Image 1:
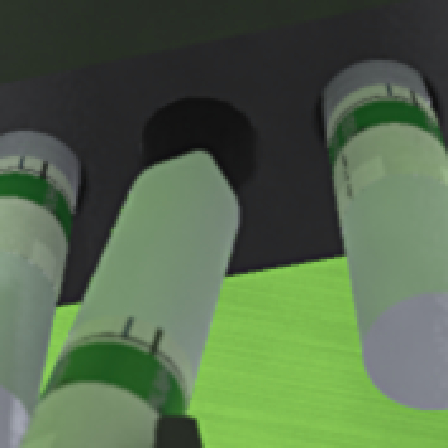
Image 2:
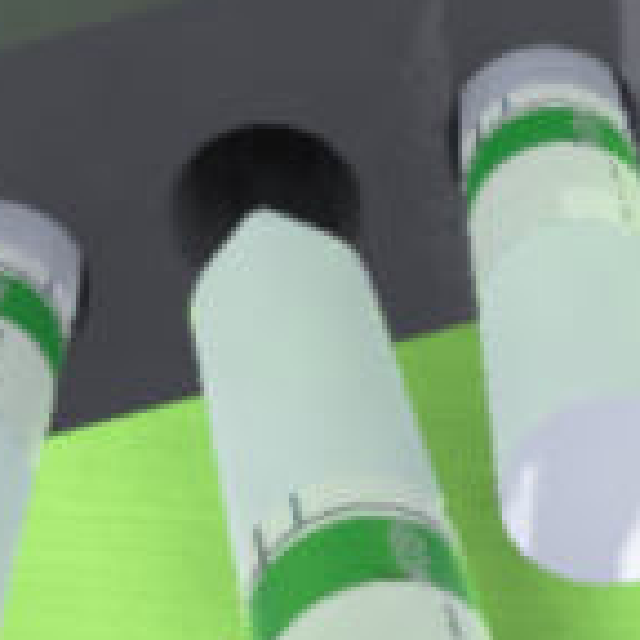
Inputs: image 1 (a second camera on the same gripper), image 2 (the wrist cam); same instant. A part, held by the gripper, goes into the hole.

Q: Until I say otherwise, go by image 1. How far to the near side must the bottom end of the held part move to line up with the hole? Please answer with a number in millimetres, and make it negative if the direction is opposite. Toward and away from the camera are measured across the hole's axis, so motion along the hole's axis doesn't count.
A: 0.0

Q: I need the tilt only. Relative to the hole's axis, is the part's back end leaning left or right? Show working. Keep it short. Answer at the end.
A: Tip at (200, 162)
50 mm back along its center line: (124, 376)
If it were straight, that would be at (195, 385)
The difference has a component of 70.9 px left
At about 9.08 px/mm, that's 70.9 / 9.08 = 7.8 mm
Its back end leans asin(7.8 / 50) = 9° that way, so its tip points right
Answer: left
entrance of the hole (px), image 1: (198, 151)
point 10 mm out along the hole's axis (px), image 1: (198, 185)
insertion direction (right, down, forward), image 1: [0.08, -0.38, 0.92]
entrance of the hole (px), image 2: (267, 212)
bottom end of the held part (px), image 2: (262, 230)
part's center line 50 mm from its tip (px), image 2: (350, 572)
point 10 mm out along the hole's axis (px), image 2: (263, 266)
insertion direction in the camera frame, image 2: [-0.08, -0.38, 0.92]
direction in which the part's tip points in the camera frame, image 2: [-0.24, -0.38, 0.89]
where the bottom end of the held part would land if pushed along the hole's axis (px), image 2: (264, 212)
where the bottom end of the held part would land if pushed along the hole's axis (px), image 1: (200, 151)
